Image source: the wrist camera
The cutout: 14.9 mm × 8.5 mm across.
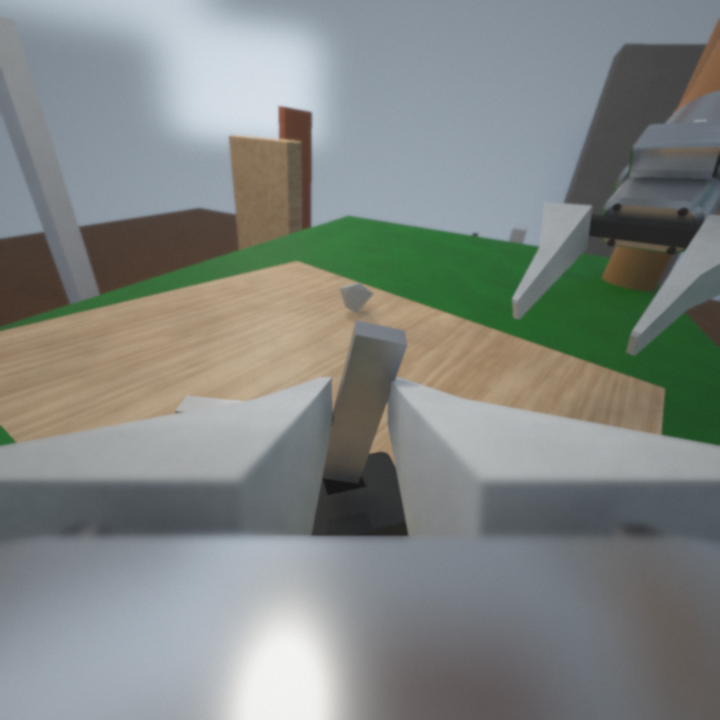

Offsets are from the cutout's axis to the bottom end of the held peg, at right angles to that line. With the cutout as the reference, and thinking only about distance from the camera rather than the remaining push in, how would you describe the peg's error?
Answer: Closer to the camera than the target

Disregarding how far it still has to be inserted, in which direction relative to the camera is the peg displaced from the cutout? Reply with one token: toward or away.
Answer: toward

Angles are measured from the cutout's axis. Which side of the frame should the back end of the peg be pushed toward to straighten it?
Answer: Left

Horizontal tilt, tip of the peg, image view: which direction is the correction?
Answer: Right

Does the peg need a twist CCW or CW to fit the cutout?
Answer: It needs an 18° twist CCW.

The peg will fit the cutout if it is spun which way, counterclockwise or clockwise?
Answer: counterclockwise

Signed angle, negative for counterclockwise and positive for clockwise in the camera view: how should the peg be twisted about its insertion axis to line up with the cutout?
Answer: -18°

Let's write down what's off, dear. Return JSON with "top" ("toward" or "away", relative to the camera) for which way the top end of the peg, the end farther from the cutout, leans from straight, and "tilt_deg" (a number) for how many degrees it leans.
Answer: {"top": "toward", "tilt_deg": 2}

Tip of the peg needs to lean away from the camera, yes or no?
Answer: No

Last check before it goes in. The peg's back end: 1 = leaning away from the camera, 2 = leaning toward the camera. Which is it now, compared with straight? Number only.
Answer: 2

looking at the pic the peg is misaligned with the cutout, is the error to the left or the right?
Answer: to the left

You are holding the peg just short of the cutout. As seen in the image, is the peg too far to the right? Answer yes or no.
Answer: No
